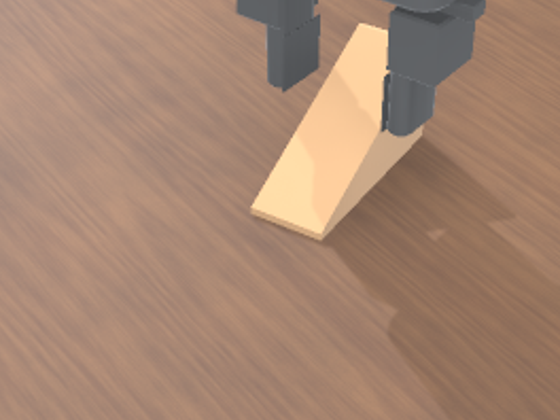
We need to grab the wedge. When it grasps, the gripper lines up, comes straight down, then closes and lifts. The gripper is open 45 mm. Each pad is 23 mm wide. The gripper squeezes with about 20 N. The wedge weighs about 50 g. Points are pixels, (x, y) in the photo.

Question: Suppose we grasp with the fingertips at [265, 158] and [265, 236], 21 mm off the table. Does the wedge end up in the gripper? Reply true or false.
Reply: false
